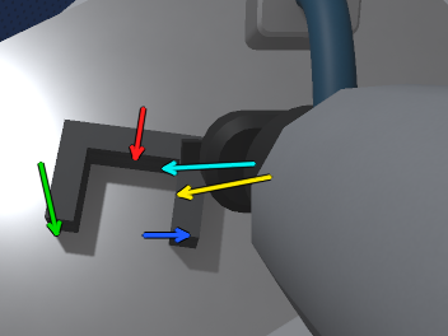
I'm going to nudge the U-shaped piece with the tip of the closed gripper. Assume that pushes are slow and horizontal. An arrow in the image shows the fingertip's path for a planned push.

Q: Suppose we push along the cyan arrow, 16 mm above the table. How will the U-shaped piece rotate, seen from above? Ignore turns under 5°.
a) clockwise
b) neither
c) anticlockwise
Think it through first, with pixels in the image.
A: The push goes from (253, 163) to (164, 168).
In the image, it goes mostly left.
The center of mass is at (132, 173).
The push's line passes through the center of mass.
Pushing left, through the center of mass, slides it with almost no turn.
Answer: b
